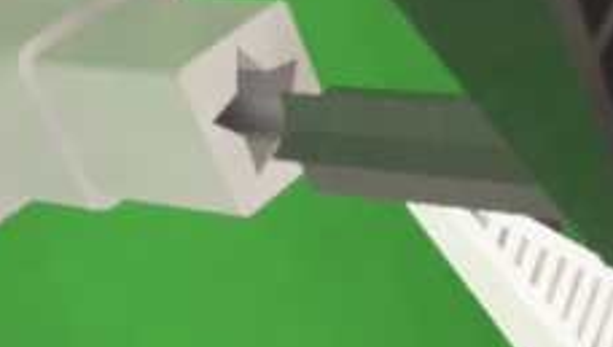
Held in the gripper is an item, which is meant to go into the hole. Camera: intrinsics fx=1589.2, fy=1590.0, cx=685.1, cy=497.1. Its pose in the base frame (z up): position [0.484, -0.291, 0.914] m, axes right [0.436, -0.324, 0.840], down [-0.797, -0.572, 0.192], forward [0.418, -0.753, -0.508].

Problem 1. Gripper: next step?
Tilt the item's rear end 2° to the far side, pivoting on its leading end. Turn it 13° clockwise, as seen from its rear end. Move the item 2.7 mm toward the top of the picture and 3.5 mm to the far side. Then slide it straight in.

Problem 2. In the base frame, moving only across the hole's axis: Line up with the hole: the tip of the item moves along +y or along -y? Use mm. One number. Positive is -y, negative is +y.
+0.8

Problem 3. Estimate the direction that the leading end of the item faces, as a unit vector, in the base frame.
[0.02, -0.04, -1.00]

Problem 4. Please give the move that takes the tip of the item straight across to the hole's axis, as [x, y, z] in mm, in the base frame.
[4.3, -0.8, 0.0]

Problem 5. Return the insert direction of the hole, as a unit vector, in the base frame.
[0.00, 0.00, -1.00]

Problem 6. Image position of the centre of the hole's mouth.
(263, 109)

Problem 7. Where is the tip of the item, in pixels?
(310, 135)

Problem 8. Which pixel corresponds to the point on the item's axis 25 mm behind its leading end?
(459, 148)

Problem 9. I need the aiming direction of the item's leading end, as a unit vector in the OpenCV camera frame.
[-0.82, -0.18, 0.54]

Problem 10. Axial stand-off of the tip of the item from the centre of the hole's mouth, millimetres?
12.1 mm

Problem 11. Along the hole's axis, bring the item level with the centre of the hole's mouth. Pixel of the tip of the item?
(241, 128)
